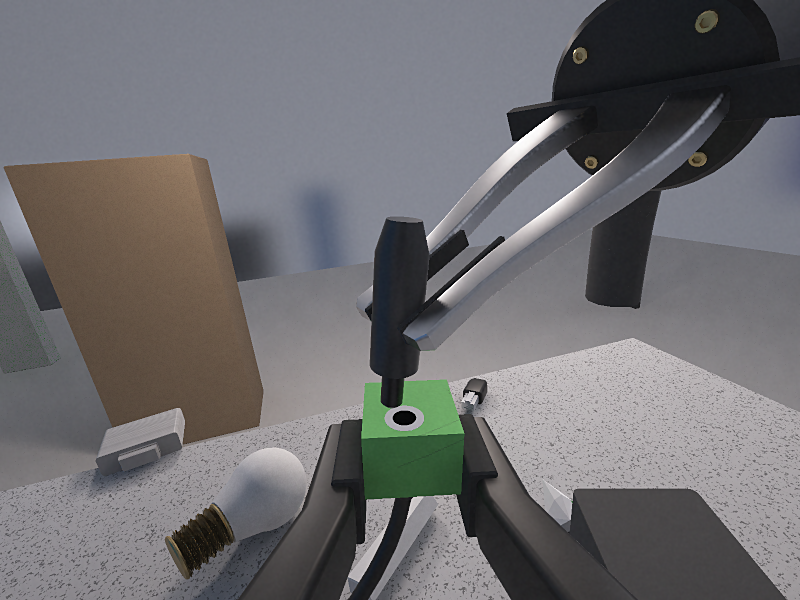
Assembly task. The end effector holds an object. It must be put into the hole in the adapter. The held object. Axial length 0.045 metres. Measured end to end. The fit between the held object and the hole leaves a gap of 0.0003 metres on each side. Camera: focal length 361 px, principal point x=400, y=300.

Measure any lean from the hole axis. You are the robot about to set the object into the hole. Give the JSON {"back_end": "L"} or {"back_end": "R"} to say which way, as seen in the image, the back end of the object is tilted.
{"back_end": "R"}
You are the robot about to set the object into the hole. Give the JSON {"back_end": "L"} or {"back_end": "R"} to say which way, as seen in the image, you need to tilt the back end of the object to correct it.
{"back_end": "L"}
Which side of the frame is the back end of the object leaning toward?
Right
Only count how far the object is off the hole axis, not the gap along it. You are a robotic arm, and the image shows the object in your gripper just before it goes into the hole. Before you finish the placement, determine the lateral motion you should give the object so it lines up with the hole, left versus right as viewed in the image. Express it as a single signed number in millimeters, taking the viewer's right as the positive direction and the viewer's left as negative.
+3.2 mm
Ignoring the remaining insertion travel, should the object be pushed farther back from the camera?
Yes.
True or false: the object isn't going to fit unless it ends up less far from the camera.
False
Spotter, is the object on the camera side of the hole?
Yes
